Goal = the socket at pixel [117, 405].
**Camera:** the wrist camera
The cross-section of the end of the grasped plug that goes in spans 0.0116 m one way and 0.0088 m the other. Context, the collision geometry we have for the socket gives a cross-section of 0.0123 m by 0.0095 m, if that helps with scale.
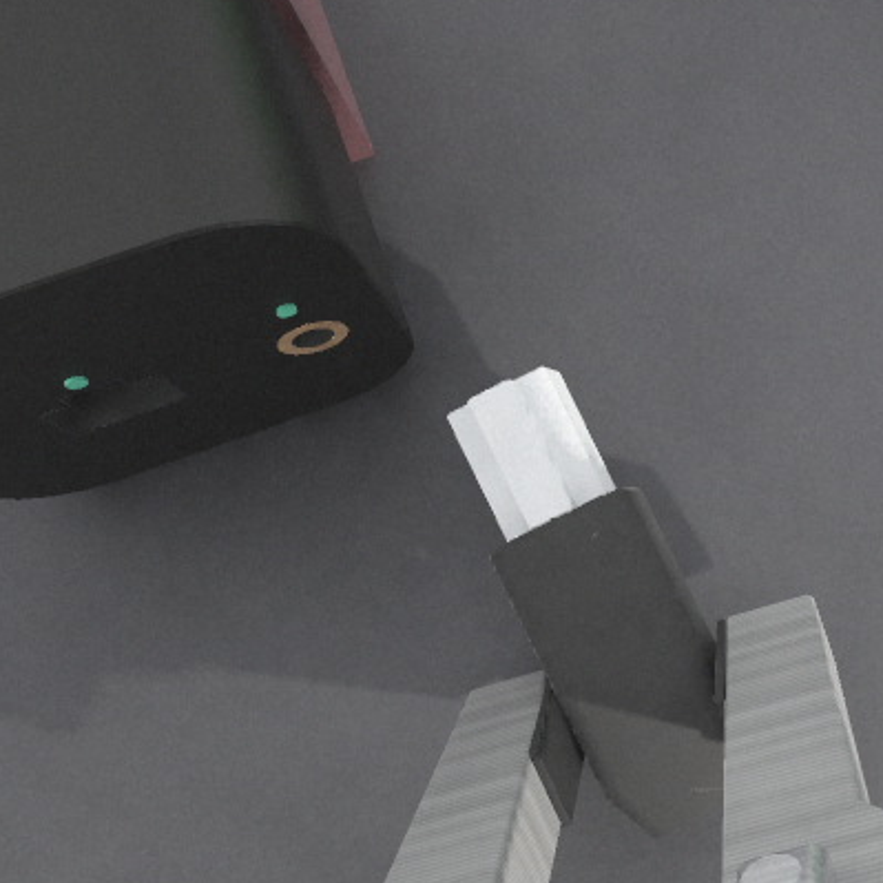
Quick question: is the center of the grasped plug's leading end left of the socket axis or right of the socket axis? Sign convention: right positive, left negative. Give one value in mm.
37.6
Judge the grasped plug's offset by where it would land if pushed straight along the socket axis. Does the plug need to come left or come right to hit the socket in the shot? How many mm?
Left, 37.6 mm
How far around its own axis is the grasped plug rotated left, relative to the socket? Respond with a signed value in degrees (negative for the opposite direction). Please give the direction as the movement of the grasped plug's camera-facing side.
11
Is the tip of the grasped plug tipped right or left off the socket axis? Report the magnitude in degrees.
Left, 7°
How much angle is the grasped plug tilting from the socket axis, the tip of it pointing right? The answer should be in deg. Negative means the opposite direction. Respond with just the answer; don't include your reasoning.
-7
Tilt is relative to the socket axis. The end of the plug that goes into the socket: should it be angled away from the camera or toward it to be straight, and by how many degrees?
Away from the camera, 8°
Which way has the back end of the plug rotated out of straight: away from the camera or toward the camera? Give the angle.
Away from the camera, 8°
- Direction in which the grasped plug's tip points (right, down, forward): [-0.44, -0.90, 0.00]
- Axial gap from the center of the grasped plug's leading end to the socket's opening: 12.5 mm
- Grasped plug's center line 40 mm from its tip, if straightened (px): [631, 747]
